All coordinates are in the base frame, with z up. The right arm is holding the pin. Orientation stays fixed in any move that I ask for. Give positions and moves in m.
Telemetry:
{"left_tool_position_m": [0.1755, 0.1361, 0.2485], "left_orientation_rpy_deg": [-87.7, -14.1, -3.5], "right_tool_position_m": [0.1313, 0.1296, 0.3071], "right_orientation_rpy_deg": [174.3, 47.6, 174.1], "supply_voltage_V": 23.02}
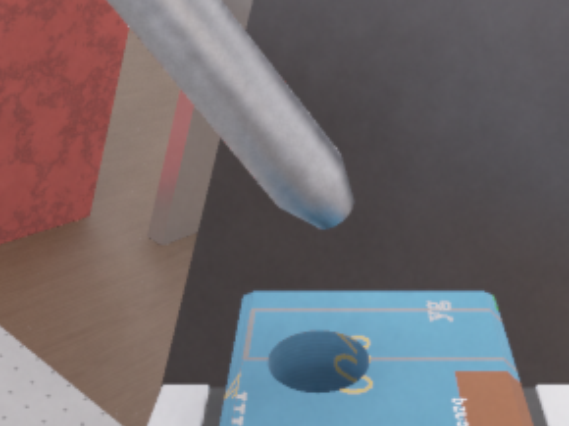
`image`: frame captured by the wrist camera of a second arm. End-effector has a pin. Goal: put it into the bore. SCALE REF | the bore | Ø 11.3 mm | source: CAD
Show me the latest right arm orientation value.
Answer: [174.3, 47.6, 174.1]
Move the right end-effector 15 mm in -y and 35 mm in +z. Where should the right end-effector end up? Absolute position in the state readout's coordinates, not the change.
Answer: [0.1313, 0.1146, 0.3421]
